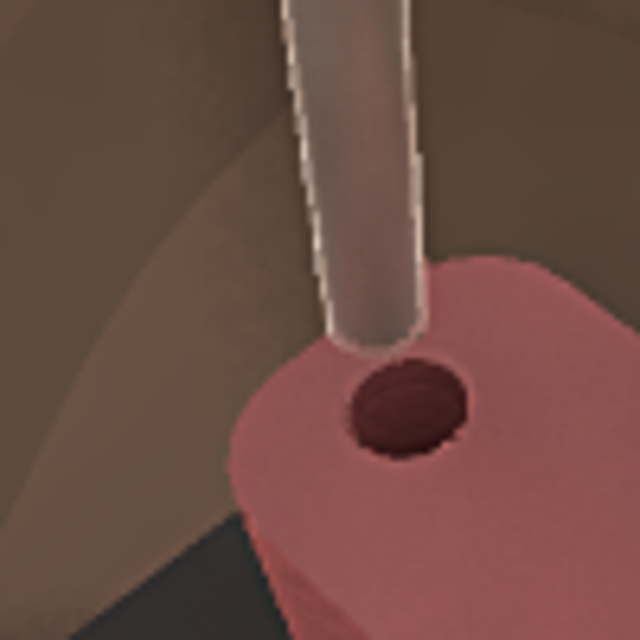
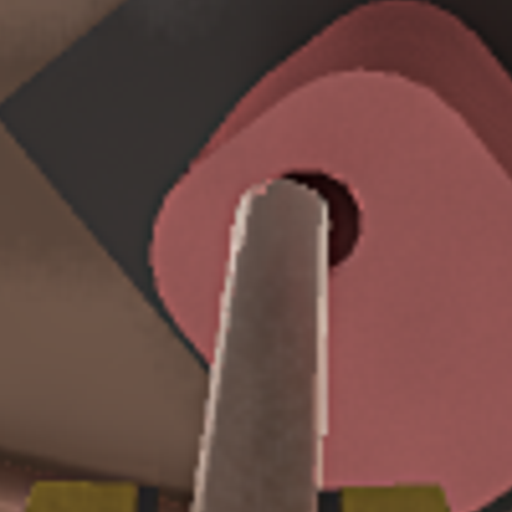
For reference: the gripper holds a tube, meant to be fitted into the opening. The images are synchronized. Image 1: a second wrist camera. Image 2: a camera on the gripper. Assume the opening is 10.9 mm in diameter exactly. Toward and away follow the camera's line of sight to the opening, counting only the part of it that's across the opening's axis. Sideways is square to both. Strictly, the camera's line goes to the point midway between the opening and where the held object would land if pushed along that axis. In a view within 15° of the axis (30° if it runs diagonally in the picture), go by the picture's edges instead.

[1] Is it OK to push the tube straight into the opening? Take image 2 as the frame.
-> No. Swing the tube's back end 9° to the left and 4° nearer to the camera, pivoting on its tip. Shift the tube 2.5 mm to the right and 2.3 mm further from the camera. Then push it straight in.
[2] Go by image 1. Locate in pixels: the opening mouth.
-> (407, 402)
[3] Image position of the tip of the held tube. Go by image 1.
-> (376, 320)
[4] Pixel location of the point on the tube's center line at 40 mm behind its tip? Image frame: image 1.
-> (348, 40)
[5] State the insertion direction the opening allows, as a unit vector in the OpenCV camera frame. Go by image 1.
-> [0.17, 0.77, 0.61]
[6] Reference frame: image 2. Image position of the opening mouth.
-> (307, 223)
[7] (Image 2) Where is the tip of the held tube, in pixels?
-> (282, 217)
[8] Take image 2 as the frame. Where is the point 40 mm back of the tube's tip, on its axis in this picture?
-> (263, 437)
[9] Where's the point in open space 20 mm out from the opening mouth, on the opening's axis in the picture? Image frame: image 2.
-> (276, 289)
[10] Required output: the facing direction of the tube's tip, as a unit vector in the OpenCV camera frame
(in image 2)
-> [0.05, -0.27, 0.96]
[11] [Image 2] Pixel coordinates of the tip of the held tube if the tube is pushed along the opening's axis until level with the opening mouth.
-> (295, 193)
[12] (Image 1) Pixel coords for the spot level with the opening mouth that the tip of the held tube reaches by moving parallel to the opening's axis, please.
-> (392, 376)
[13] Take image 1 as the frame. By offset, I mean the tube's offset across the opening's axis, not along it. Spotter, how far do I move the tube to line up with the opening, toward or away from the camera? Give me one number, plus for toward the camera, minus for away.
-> +3.3 mm
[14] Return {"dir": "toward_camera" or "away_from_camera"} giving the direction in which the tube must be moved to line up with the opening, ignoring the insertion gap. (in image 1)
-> {"dir": "toward_camera"}
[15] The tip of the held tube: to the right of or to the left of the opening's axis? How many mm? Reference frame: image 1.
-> Left, 0.6 mm
